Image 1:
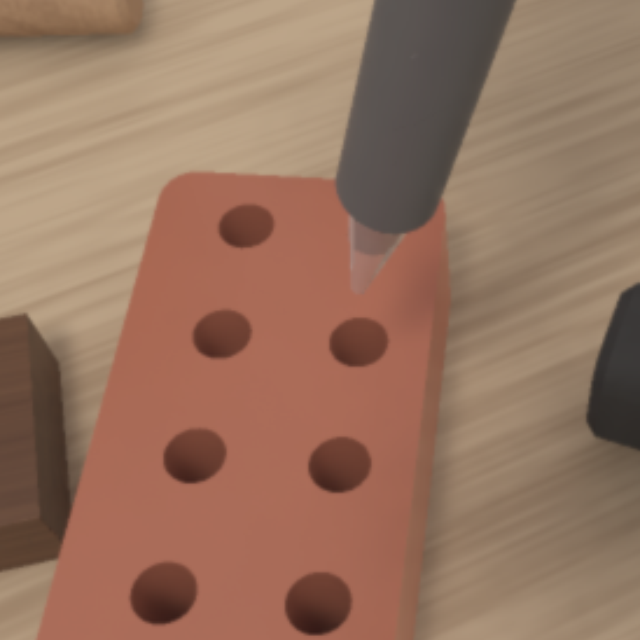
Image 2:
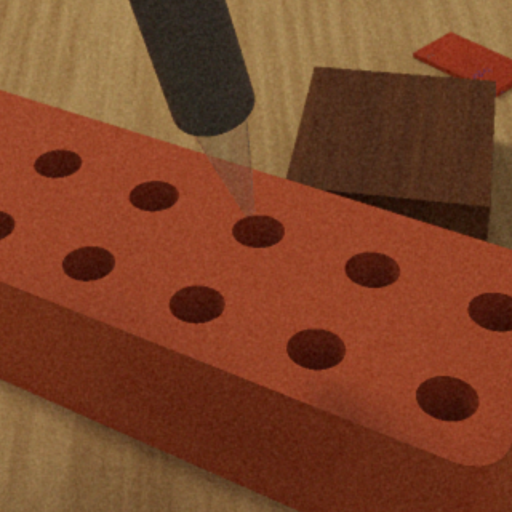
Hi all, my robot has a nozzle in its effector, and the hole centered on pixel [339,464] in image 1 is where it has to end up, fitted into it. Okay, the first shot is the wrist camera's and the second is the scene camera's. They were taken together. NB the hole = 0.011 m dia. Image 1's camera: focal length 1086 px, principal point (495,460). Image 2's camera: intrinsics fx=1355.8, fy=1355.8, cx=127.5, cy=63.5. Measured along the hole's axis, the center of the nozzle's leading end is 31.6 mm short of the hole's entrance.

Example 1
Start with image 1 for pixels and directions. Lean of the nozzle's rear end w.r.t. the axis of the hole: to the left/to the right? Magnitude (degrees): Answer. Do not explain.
13° right
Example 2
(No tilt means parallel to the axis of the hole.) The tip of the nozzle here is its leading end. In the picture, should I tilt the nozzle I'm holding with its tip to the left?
No
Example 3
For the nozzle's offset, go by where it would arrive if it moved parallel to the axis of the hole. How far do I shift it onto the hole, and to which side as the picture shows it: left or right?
9.3 mm to the left
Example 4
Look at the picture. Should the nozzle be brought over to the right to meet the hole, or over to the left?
left
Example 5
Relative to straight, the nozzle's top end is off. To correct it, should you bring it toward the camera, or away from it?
away
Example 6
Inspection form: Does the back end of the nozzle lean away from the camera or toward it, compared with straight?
The back end leans 10° toward the camera.
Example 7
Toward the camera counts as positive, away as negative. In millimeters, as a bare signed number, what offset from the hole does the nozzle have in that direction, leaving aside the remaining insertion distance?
-12.2
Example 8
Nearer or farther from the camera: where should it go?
nearer
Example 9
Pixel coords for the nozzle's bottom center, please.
(358,288)
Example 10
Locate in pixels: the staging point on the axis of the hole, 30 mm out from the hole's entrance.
(314,372)
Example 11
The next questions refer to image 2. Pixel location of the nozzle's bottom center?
(249,211)
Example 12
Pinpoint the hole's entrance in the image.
(197,304)
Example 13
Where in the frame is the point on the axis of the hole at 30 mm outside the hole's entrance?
(191,180)
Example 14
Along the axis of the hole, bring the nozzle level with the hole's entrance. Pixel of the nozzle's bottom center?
(251,345)
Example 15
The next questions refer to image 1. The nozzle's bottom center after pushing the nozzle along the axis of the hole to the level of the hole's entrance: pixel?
(378,394)
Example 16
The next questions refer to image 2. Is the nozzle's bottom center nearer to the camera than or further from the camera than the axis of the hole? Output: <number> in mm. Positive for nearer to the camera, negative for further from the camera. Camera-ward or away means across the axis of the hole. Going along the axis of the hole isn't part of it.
11.6
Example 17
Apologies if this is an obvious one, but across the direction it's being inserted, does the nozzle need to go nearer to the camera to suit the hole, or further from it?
further
